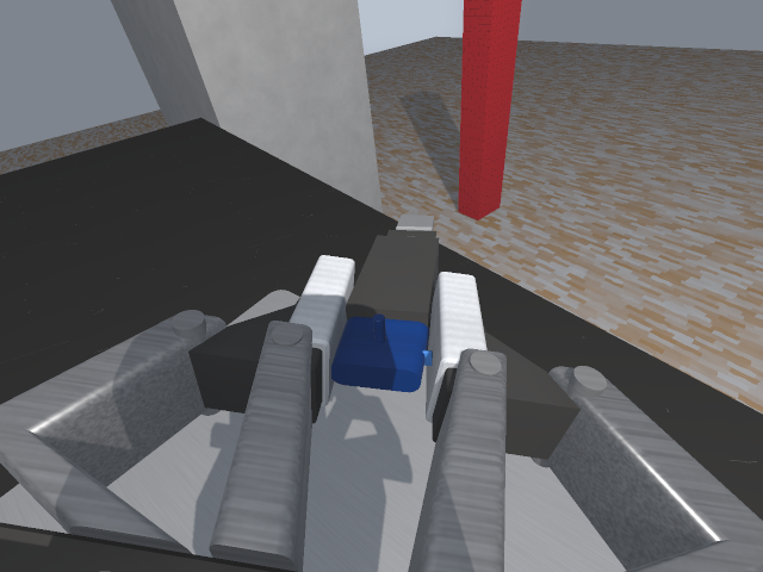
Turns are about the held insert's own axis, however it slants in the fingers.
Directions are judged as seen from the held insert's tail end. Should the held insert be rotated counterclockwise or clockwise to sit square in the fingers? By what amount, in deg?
clockwise, 9°
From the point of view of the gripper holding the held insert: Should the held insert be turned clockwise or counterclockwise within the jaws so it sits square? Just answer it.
clockwise
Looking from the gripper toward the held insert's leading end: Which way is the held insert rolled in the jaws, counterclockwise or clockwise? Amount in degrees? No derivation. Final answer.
counterclockwise, 9°
